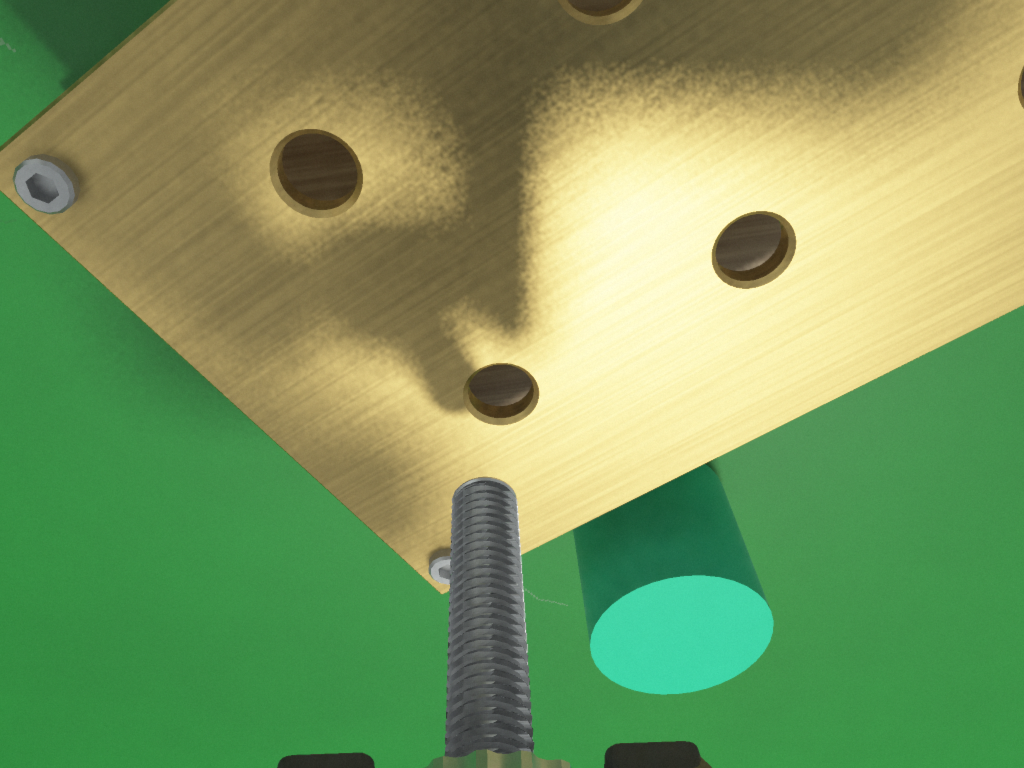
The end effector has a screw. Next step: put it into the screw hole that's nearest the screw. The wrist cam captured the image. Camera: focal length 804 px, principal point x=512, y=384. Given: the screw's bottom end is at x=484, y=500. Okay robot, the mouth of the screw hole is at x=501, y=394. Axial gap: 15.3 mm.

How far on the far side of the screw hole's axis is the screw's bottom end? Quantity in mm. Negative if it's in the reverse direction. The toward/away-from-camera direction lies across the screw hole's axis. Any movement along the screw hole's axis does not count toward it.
4
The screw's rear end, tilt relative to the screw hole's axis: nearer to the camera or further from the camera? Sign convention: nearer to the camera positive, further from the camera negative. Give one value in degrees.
1
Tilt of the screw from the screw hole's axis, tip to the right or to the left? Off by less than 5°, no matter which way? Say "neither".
neither
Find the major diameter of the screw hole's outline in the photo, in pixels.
66
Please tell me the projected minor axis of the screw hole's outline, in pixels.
54
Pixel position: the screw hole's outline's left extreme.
x=468, y=396
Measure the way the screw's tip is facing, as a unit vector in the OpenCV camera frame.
[-0.04, -0.56, 0.83]
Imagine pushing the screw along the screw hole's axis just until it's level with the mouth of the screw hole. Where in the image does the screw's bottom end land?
x=483, y=422
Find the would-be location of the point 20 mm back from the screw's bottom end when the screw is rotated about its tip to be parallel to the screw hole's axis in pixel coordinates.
x=487, y=637
